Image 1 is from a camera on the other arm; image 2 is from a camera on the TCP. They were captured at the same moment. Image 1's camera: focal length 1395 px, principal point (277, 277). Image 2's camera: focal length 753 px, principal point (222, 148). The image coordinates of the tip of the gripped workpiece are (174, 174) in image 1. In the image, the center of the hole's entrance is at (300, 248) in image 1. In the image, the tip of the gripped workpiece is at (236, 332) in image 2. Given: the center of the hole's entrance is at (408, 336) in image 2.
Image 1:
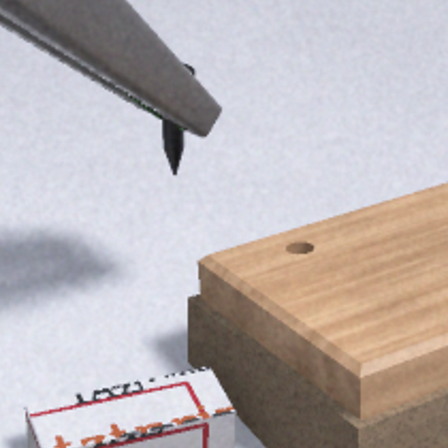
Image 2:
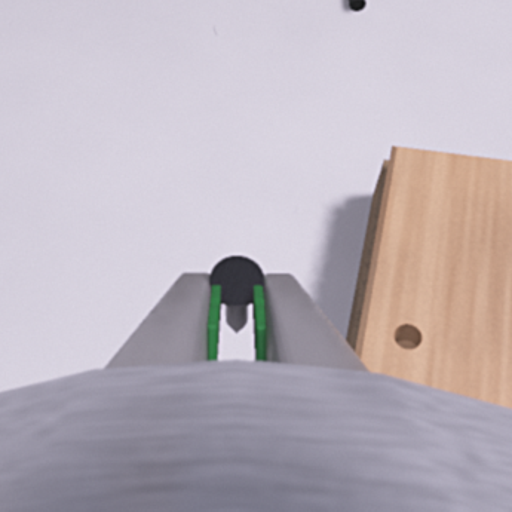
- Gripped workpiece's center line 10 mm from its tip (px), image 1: (173, 136)
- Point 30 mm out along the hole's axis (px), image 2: (416, 269)
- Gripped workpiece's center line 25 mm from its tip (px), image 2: (237, 282)
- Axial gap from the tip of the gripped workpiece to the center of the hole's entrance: 8.1 mm
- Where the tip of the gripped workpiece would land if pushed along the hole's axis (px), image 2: (240, 347)
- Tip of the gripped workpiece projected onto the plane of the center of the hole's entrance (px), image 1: (177, 206)
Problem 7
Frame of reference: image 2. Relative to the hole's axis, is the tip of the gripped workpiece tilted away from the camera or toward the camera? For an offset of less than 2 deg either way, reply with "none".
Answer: Away
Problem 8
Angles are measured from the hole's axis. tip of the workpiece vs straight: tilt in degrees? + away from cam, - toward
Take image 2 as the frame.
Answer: +3.1°
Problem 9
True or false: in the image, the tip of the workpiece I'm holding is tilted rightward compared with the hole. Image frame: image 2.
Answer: False
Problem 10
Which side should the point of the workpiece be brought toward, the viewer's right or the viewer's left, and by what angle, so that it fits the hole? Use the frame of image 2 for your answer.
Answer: The viewer's right, 6.9°
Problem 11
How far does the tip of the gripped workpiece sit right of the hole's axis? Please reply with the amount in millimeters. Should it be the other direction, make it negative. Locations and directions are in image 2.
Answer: -38.3
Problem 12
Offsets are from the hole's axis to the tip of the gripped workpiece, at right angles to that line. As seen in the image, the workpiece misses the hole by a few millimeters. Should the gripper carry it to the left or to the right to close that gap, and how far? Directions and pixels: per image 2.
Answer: To the right, 38.3 mm
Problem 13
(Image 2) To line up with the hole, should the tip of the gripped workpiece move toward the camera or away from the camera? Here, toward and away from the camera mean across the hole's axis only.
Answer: Away
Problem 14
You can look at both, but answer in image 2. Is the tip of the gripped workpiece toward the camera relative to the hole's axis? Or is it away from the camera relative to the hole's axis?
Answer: Toward
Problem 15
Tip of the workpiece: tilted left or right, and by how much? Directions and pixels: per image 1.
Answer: Left by 2.4°
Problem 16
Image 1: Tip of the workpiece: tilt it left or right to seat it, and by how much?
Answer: Right by 2.4°
